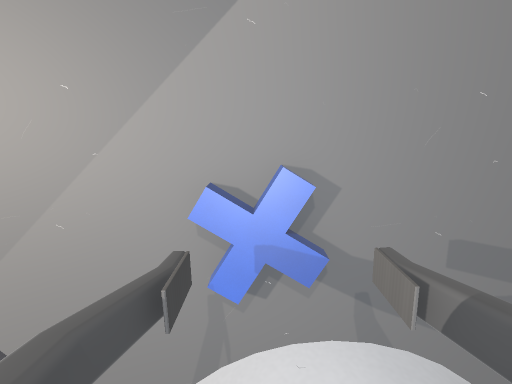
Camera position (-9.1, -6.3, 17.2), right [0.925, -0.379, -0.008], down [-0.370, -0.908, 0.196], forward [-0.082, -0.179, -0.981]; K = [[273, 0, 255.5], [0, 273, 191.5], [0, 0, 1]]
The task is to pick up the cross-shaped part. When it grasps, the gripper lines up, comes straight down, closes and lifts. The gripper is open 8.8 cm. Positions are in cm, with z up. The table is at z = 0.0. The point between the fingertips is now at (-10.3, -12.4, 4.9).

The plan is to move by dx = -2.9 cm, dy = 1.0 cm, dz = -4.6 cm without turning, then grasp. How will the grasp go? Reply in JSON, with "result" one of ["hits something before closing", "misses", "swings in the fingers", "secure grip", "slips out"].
{"result": "hits something before closing"}
